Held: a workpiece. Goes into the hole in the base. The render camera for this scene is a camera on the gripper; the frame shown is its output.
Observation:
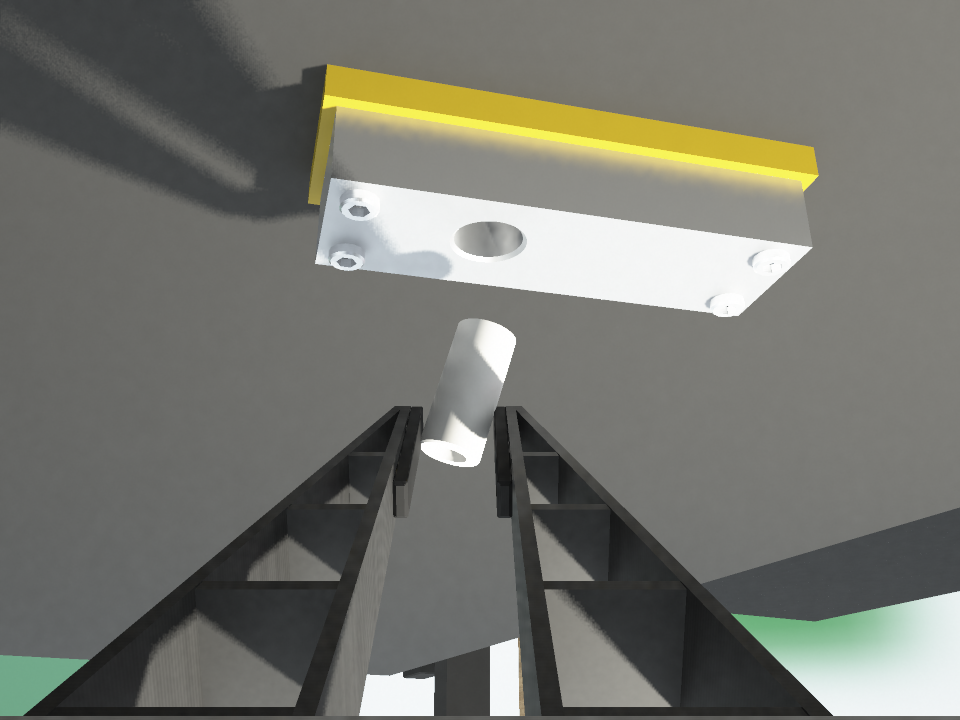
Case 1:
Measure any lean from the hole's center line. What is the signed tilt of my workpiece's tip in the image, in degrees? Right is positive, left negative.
16°
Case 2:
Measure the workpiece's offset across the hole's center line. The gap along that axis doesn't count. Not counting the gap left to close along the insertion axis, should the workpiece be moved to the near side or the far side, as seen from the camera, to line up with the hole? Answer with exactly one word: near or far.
near
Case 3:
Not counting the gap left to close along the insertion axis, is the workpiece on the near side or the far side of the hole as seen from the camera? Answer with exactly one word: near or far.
far
